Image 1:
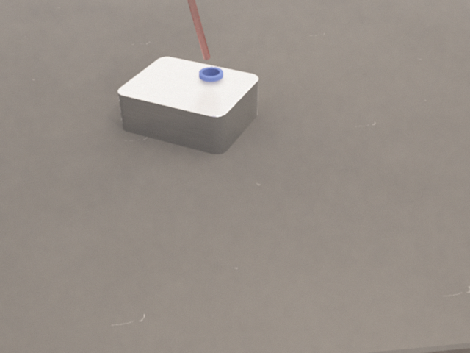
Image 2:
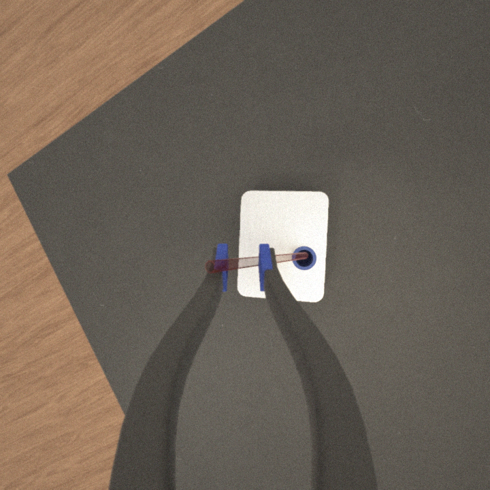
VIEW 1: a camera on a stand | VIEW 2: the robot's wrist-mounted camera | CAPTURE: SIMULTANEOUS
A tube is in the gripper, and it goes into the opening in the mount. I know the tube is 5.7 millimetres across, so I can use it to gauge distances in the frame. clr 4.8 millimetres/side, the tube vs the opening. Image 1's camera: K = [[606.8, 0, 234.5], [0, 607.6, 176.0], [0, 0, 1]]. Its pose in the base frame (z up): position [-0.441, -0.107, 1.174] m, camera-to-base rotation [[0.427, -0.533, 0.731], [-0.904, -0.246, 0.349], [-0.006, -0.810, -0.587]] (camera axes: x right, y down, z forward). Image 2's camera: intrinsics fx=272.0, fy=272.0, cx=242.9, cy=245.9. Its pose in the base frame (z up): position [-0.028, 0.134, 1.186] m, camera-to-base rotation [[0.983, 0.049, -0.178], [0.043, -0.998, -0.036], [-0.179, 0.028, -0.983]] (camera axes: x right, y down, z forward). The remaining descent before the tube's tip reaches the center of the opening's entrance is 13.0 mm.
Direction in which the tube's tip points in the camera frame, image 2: [0.53, -0.01, 0.85]
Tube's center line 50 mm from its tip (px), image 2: [280, 258]
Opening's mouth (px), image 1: [210, 72]
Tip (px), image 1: [207, 57]
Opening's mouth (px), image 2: [304, 258]
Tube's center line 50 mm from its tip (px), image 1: [194, 12]
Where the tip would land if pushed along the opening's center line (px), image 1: [207, 71]
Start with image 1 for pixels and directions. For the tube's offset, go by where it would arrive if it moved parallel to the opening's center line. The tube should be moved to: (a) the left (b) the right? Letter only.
b
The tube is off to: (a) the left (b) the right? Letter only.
a
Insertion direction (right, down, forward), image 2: [0.18, -0.03, 0.98]
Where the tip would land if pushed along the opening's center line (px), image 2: [304, 254]
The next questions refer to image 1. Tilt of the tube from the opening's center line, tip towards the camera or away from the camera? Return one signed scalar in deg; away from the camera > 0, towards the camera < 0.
+19
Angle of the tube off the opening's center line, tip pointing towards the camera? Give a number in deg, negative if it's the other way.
-19
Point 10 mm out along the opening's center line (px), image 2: [304, 259]
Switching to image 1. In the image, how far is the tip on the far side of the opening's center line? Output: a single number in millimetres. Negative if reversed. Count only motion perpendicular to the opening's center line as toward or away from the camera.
+1.4
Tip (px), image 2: [304, 255]
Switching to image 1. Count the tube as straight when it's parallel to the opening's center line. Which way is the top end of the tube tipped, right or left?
It's tipped left.
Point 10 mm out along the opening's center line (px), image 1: [210, 61]
